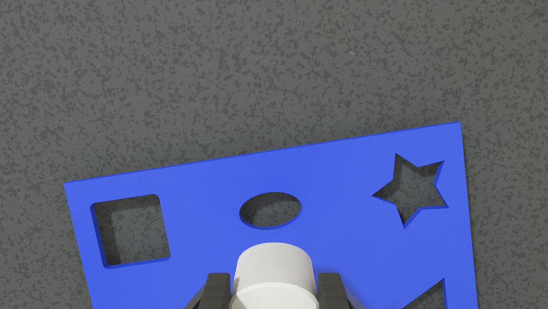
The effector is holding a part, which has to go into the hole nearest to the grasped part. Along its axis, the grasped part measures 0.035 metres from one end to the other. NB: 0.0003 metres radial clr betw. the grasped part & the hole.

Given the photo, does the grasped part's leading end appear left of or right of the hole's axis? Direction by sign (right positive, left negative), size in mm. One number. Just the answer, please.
2.3

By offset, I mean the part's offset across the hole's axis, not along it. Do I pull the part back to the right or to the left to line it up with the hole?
left
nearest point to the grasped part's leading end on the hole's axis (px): (269, 237)
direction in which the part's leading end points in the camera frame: [0.01, -0.17, 0.99]
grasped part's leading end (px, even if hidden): (274, 262)
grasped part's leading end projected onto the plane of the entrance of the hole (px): (275, 232)

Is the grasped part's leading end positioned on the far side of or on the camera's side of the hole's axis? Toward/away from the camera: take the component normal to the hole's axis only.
far side

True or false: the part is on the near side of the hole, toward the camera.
False
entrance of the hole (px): (270, 211)

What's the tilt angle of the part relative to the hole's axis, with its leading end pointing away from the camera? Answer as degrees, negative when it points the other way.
0

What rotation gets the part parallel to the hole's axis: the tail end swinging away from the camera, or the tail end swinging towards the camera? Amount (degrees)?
0 deg
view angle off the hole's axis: 16 deg
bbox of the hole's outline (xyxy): [238, 191, 301, 230]

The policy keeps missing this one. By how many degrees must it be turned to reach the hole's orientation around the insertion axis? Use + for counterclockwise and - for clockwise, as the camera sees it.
9°

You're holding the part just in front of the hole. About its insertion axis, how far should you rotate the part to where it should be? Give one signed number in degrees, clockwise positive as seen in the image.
-9°
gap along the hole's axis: 33.9 mm
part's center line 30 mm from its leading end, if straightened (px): (274, 301)
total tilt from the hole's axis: 0 deg
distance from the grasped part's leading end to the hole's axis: 9.7 mm
